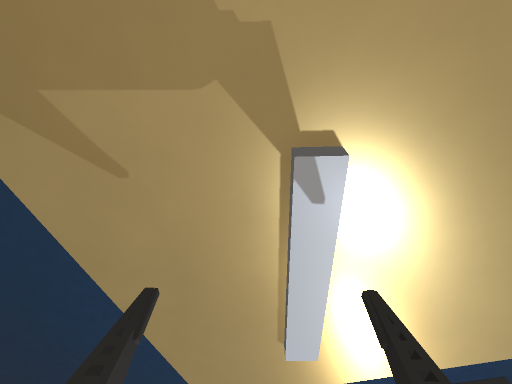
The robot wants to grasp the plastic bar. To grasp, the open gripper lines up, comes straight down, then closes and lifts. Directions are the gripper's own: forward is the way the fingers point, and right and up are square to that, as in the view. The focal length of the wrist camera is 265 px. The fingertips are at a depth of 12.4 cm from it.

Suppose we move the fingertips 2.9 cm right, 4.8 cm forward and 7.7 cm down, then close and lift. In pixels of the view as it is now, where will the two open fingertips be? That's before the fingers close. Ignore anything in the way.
[235, 308] and [359, 310]

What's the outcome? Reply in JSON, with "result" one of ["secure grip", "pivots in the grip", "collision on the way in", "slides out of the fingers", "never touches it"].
{"result": "secure grip"}

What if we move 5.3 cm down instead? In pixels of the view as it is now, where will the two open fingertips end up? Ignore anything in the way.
[176, 354] and [343, 356]

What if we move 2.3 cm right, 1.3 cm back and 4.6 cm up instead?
[189, 230] and [469, 233]

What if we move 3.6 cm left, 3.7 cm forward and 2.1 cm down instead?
[127, 264] and [277, 266]

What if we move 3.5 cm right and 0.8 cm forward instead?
[235, 277] and [428, 279]

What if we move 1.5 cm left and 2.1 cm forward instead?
[145, 258] and [321, 260]

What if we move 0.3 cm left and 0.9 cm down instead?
[157, 303] and [352, 306]

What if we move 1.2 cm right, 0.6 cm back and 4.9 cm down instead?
[193, 361] and [369, 364]

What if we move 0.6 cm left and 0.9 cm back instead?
[139, 306] and [354, 309]
